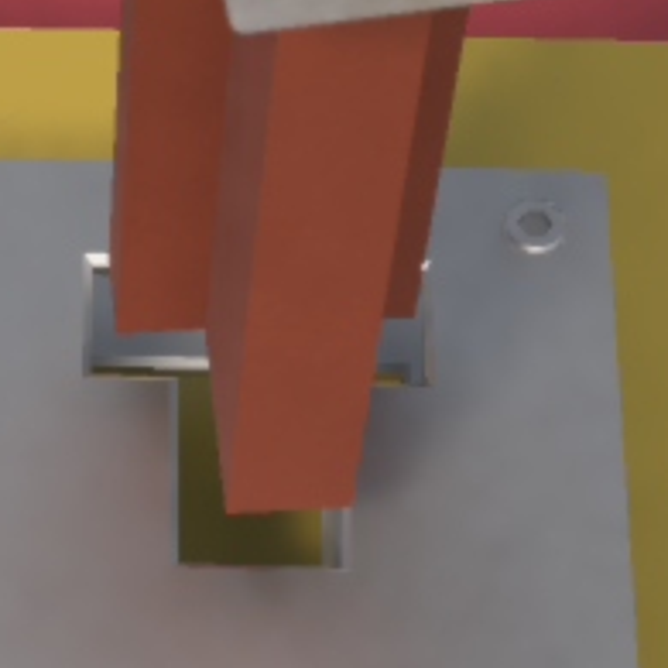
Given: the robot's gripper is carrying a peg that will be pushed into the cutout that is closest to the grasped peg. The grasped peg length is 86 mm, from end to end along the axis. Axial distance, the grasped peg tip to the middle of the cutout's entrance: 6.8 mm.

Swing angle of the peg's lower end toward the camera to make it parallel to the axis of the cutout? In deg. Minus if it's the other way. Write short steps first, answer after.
If it were straight, the peg would be seen about 29° from end-on
It's seen about 31° from end-on
Its upper end leans 31 - 29 = 2° away from the camera, so its lower end points toward the camera
Final answer: -2

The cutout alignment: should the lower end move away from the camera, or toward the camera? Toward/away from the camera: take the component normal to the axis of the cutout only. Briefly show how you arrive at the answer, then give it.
Lower end at x=271, y=377, cutout at x=258, y=409
Gap along the axis ≈ 6.8 mm
Pushed straight in, it lands at x=265, y=423
Its miss has a component of 12.5 px toward the camera
Scale that way ≈ 12.34 px/mm
Offset = 12.5 / 12.34 = 1.0 mm
Final answer: away

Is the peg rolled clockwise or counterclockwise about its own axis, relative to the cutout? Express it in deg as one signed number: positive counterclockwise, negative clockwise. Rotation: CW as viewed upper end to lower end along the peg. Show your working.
Across its lower end, its midline runs from x=121, y=386 to x=422, y=369
Matched to the cutout, that would run from x=120, y=373 to x=423, y=382
So it's rolled about 5° counterclockwise
Final answer: 5

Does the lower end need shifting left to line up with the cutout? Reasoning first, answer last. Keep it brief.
Lower end at x=271, y=377, cutout at x=258, y=409
Gap along the axis ≈ 6.8 mm
Pushed straight in, it lands at x=265, y=423
Its miss has a component of 8.6 px right
Scale that way ≈ 14.09 px/mm
Offset = 8.6 / 14.09 = 0.6 mm
Final answer: yes

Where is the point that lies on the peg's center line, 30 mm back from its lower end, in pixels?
x=301, y=134

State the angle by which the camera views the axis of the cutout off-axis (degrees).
28 degrees
